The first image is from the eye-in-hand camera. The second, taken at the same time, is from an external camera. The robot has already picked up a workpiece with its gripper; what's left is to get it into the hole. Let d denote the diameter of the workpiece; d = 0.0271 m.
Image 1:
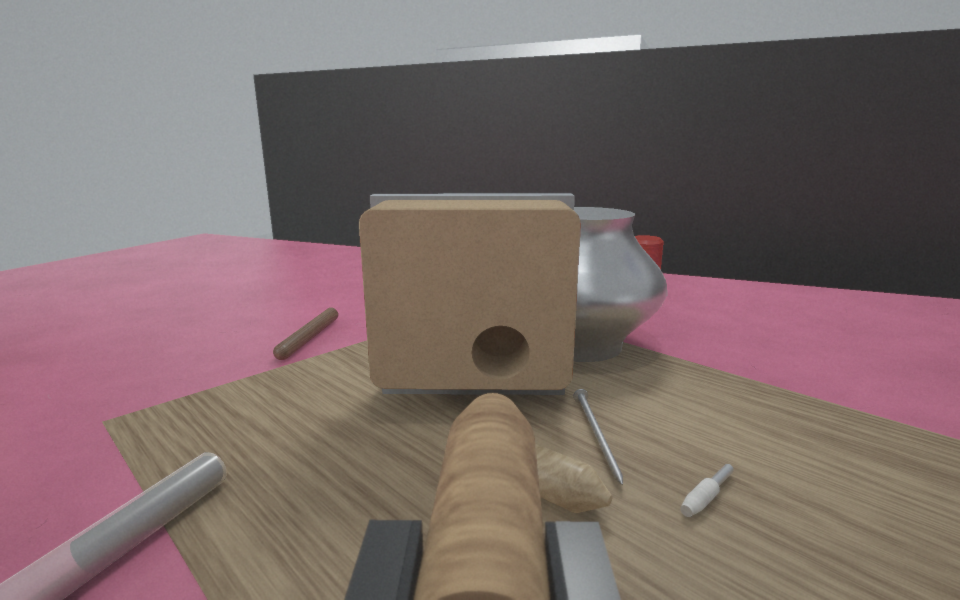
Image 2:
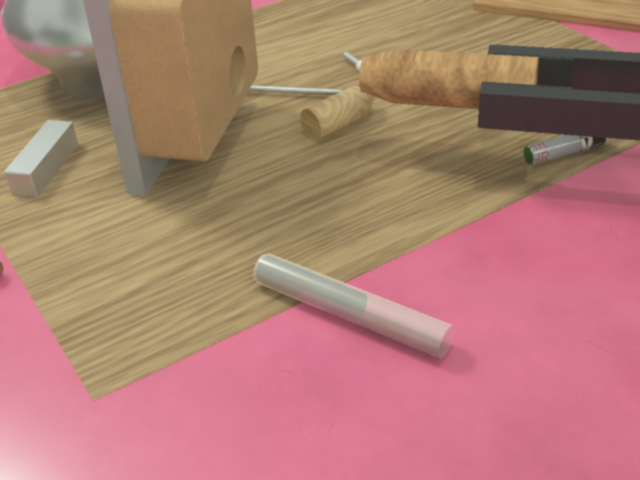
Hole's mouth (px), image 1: [500, 352]
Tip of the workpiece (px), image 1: [492, 416]
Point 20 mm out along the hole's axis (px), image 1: [501, 370]
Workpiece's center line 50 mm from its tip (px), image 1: [487, 515]
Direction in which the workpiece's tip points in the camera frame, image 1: [0.05, -0.27, 0.96]
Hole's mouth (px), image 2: [237, 72]
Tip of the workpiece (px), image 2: [363, 74]
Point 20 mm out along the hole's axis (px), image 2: [273, 74]
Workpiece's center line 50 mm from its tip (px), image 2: [460, 80]
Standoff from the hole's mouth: 70 mm
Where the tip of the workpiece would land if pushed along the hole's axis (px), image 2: [234, 65]
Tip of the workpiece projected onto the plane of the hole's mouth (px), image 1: [491, 341]
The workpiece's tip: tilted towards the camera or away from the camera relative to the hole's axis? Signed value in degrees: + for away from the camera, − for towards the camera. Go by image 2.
2
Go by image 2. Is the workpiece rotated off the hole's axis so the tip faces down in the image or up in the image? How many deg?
0°
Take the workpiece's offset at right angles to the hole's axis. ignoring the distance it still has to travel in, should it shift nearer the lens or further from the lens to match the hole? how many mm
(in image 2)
further from the lens, 6 mm
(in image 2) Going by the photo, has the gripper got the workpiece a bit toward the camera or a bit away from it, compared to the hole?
A bit toward the camera, 6 mm.
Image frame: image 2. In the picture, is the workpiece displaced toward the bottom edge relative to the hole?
No
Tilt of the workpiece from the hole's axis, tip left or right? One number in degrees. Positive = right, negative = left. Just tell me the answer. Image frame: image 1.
2
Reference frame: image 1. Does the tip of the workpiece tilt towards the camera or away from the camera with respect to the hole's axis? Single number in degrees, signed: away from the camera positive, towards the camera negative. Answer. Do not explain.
1
